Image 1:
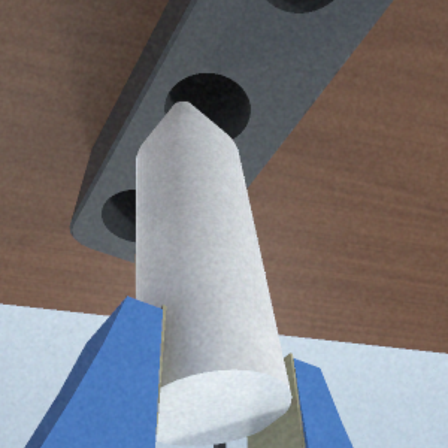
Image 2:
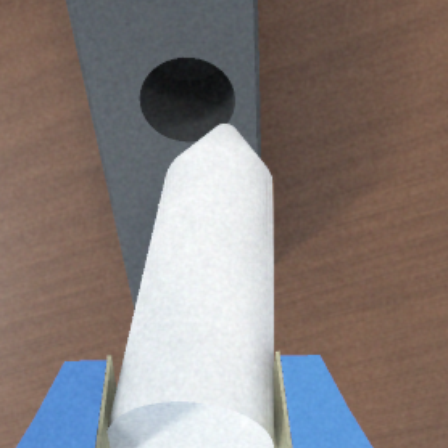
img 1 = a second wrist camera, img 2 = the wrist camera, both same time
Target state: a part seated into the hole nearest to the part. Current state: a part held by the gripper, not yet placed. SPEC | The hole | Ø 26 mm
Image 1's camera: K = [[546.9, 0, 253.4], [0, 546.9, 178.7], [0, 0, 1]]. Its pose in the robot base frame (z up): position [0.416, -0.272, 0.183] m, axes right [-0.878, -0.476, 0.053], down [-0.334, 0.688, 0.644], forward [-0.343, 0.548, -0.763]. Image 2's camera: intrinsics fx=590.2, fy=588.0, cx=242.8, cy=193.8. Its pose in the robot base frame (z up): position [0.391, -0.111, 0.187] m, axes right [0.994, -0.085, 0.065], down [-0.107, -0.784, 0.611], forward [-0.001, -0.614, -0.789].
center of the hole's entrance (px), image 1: (207, 111)
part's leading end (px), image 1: (182, 110)
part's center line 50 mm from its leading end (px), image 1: (197, 247)
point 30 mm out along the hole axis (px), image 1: (206, 174)
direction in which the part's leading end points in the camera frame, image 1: [-0.16, -0.66, 0.73]
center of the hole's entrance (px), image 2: (187, 101)
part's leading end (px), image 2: (225, 133)
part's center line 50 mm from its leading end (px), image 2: (209, 275)
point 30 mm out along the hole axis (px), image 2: (186, 164)
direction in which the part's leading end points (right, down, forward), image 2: [0.04, -0.64, 0.77]
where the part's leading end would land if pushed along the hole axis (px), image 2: (223, 111)
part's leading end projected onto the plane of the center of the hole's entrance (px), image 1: (184, 88)
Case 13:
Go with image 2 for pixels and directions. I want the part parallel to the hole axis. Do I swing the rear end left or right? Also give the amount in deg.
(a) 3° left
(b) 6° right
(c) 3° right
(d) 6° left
b
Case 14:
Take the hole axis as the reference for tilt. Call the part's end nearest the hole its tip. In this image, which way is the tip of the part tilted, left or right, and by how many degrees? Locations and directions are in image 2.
Right, 6 degrees
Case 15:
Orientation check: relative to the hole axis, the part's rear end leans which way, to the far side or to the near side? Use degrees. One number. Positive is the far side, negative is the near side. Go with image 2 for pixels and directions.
+2
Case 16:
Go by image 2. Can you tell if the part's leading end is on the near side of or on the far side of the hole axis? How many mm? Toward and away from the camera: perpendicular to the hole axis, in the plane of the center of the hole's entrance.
far side, 3.2 mm
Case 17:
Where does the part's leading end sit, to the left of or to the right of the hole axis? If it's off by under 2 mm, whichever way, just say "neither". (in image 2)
right
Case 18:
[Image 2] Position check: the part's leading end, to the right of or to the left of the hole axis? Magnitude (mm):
right, 9.8 mm
